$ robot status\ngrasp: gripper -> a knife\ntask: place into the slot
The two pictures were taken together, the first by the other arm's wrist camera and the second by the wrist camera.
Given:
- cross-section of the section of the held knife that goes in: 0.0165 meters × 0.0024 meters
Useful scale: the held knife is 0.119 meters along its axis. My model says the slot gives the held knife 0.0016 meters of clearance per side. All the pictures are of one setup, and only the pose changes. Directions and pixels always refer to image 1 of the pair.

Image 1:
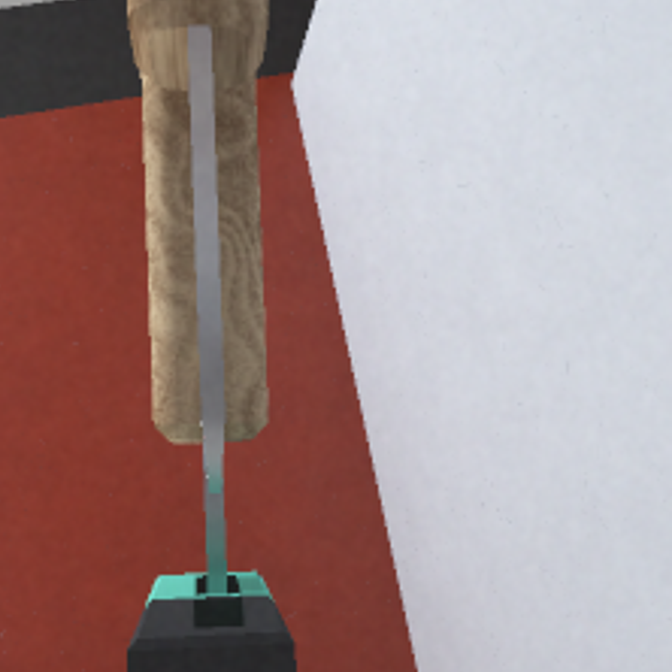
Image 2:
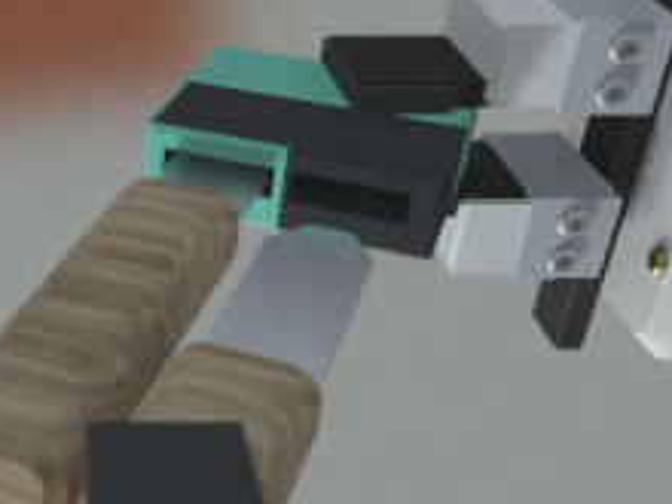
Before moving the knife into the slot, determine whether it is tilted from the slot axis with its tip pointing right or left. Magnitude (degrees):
0.0 degrees
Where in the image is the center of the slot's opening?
(219,611)
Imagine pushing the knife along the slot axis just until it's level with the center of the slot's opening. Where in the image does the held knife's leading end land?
(219,611)

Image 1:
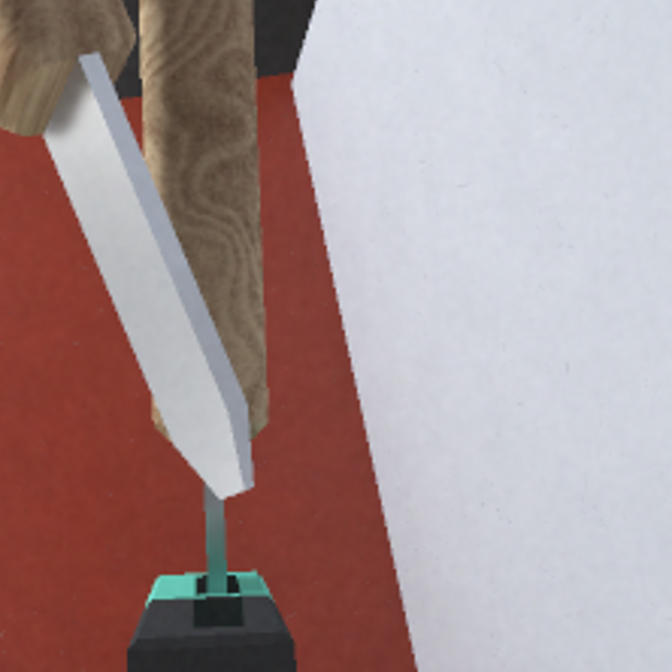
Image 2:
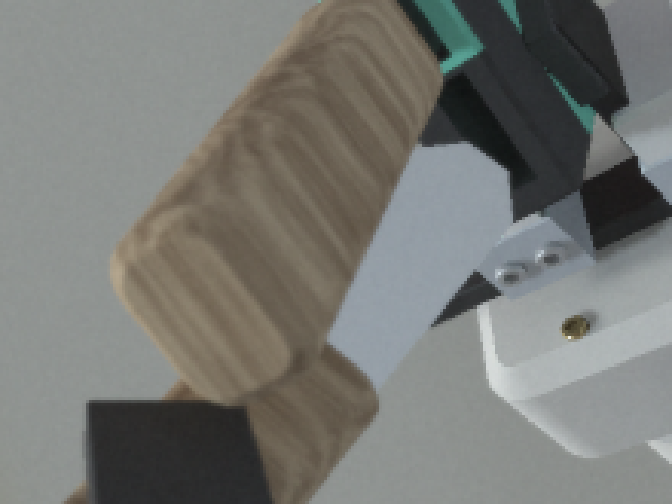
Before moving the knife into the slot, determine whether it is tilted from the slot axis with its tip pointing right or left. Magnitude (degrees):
Right, 20.7 degrees
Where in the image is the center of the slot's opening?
(219,611)
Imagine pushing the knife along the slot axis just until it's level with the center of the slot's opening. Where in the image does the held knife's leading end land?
(240,609)

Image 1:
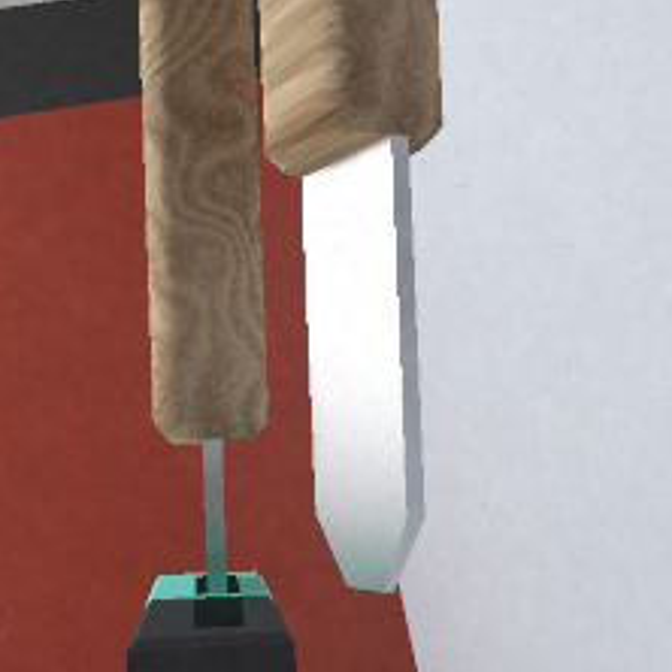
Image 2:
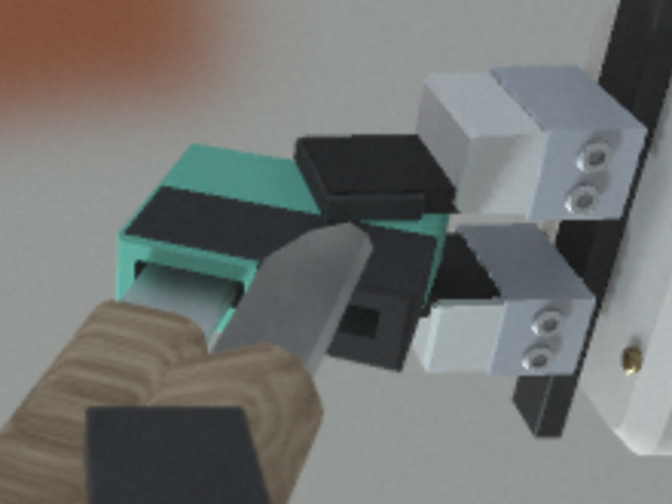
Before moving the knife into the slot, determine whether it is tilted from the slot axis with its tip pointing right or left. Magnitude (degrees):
Right, 0.2 degrees
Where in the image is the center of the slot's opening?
(219,611)
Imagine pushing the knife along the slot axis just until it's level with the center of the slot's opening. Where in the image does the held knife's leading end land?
(370,604)

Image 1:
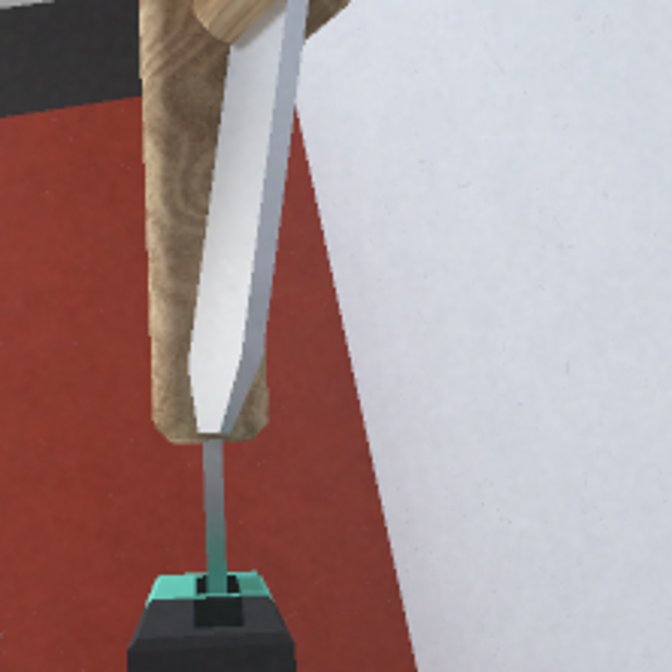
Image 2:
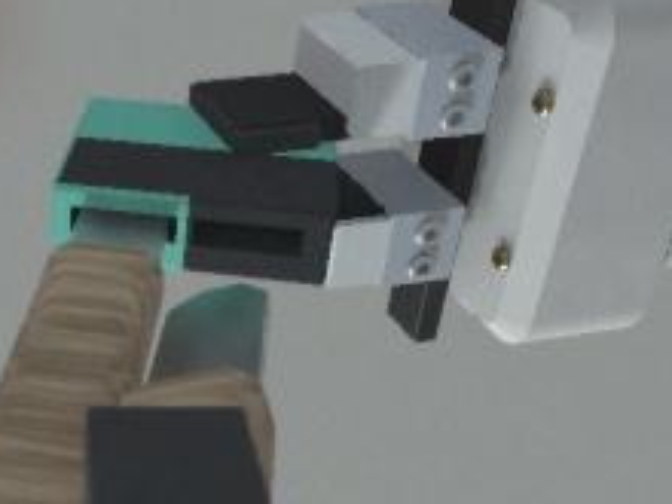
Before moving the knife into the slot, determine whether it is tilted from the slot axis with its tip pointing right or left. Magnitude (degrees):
Left, 9.5 degrees
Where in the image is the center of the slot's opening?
(219,611)
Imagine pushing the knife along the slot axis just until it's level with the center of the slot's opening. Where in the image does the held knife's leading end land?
(219,606)

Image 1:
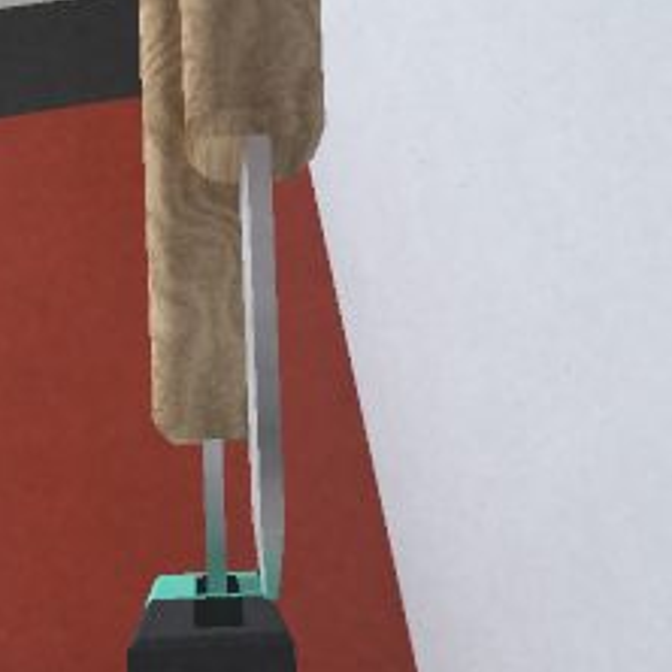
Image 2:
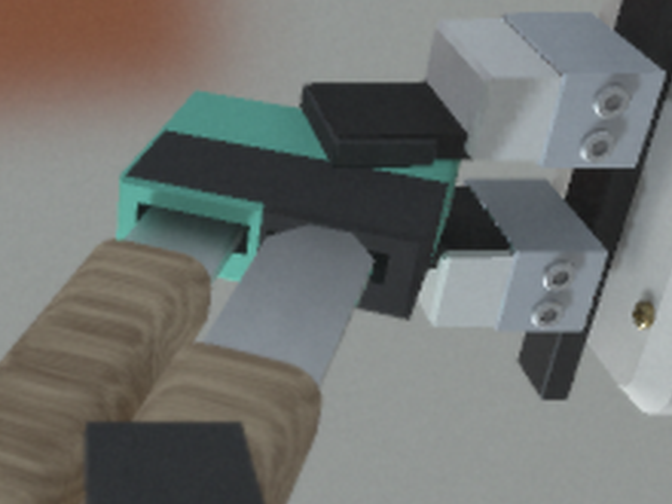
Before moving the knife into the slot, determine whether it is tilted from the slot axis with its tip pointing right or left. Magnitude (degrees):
0.0 degrees
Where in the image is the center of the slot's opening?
(219,611)
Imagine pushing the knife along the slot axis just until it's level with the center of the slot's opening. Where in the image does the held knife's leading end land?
(270,609)

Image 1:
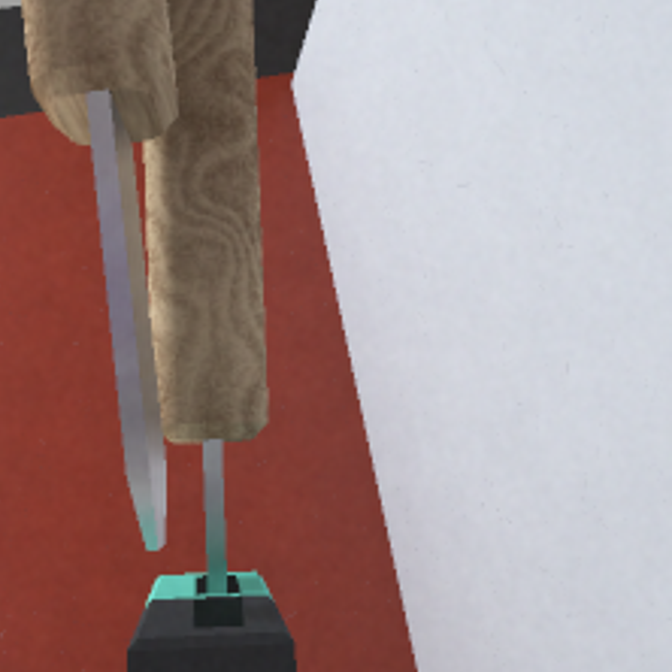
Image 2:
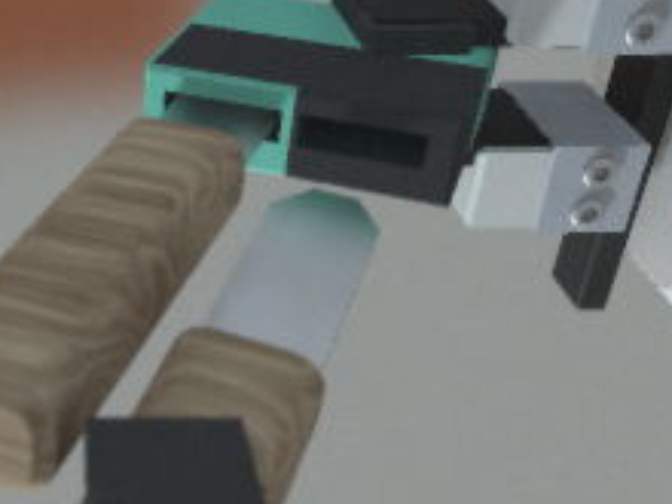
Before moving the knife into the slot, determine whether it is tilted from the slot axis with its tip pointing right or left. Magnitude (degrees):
Right, 4.0 degrees
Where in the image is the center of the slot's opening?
(219,611)
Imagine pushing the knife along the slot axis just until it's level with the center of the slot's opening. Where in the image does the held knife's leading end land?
(158,612)
